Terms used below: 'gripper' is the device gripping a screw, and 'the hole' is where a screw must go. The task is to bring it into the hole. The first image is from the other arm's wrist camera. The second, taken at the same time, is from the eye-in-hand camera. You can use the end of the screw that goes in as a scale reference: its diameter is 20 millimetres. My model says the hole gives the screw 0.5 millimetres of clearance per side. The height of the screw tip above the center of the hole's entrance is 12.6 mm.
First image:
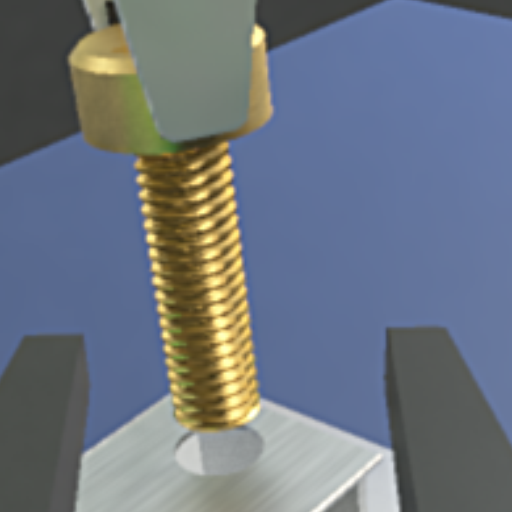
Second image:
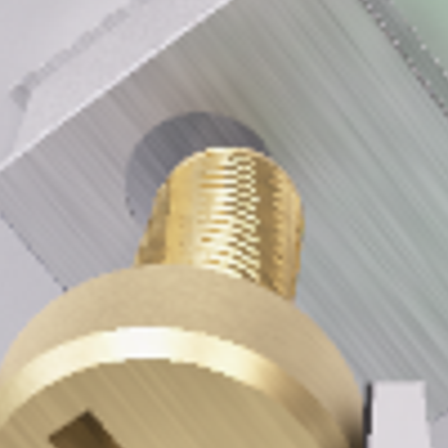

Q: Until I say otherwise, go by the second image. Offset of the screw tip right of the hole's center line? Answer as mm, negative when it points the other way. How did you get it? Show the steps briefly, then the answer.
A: Leading end at (229, 215), hole at (200, 185)
Gap along the axis ≈ 12.6 mm
Pushed straight in, it lands at (228, 184)
Its miss has a component of 27.8 px right
Scale that way ≈ 7.31 px/mm
Offset = 27.8 / 7.31 = 3.8 mm
Answer: 3.8
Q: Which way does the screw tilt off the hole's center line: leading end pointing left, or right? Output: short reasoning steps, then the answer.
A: Leading end at (229, 215)
50 mm back along its center line: (192, 374)
If it were straight, that would be at (236, 373)
The difference has a component of 43.4 px left
At about 9.4 px/mm, that's 43.4 / 9.4 = 4.6 mm
Its back end leans asin(4.6 / 50) = 5° that way, so its leading end points right
Answer: right
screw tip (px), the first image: (217, 412)
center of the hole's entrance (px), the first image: (219, 447)
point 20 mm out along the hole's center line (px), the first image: (210, 375)
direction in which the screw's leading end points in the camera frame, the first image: [0.11, 0.86, 0.50]
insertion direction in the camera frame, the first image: [0.08, 0.82, 0.57]
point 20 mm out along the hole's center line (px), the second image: (200, 236)
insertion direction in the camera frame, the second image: [-0.11, -0.38, 0.92]
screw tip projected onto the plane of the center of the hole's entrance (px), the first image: (223, 457)
